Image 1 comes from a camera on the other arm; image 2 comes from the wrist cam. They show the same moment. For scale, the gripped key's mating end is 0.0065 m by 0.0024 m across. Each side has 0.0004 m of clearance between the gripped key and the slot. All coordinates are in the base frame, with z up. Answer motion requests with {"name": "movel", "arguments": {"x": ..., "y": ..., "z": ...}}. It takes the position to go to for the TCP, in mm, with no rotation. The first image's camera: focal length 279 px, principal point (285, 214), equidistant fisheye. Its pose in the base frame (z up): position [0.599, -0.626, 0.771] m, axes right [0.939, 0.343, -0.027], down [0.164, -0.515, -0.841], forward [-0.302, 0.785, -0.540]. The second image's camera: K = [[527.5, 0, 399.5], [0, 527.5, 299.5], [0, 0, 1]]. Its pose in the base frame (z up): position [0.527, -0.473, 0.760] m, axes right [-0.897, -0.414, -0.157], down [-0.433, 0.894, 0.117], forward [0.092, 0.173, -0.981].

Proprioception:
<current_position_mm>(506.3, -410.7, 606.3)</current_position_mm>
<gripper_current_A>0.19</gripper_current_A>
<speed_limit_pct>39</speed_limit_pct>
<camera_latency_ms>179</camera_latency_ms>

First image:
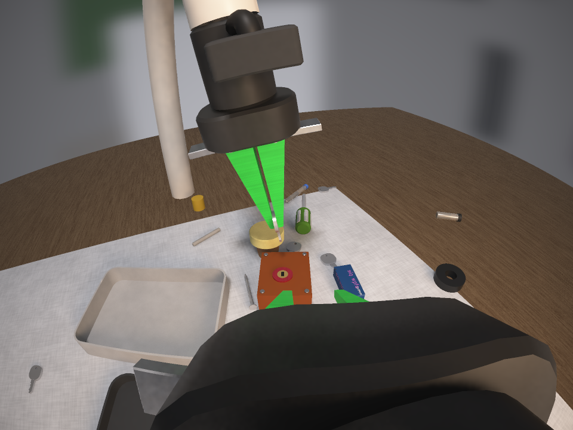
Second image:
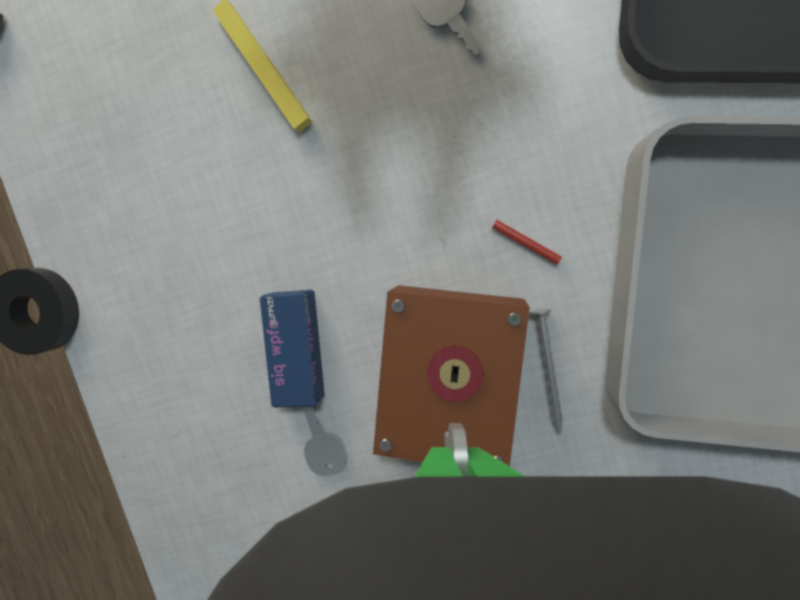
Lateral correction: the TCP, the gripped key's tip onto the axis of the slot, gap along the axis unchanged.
{"name": "movel", "arguments": {"x": 511.1, "y": -421.4, "z": 606.3}}

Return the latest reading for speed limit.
39%
